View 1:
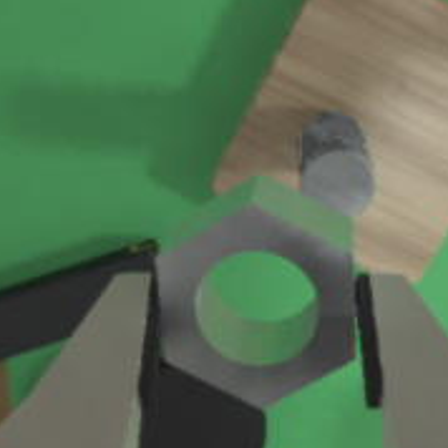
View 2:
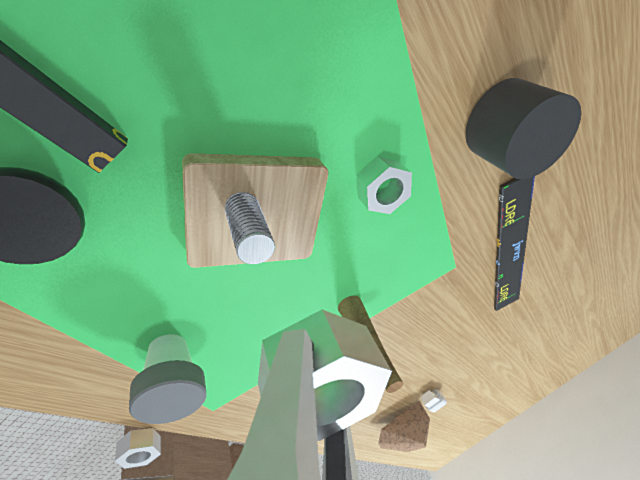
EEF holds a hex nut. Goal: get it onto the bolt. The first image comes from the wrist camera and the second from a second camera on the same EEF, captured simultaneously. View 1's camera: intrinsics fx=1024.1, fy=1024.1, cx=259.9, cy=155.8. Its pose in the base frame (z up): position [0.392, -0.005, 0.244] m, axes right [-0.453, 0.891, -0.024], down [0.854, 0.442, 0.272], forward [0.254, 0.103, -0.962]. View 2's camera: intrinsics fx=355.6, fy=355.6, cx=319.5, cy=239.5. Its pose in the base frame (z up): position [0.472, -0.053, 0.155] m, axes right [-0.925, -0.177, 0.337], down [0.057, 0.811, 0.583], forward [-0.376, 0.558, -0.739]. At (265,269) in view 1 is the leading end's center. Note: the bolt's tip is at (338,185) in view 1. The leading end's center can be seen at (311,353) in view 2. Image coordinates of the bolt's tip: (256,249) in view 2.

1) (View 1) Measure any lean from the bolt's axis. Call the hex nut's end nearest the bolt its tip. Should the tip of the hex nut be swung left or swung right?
It should be swung left.
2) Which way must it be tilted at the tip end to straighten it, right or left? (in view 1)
left
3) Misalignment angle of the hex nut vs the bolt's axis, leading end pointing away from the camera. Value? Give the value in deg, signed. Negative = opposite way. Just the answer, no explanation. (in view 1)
0
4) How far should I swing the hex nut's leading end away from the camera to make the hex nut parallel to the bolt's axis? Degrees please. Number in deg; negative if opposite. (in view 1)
0
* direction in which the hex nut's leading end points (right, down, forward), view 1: [0.09, -0.28, 0.96]
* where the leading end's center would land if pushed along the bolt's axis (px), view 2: (258,217)
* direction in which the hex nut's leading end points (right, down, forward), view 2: [-0.31, -0.54, 0.78]
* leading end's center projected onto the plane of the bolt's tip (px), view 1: (271,153)
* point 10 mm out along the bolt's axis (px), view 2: (261,265)
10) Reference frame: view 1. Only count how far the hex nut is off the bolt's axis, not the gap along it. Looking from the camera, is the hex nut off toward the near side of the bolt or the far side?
Near side
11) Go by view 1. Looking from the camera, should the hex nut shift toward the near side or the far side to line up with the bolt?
Far side
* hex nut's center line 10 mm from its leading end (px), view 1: (259,298)
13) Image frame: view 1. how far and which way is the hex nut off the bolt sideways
13.1 mm left
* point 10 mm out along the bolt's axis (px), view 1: (340,201)
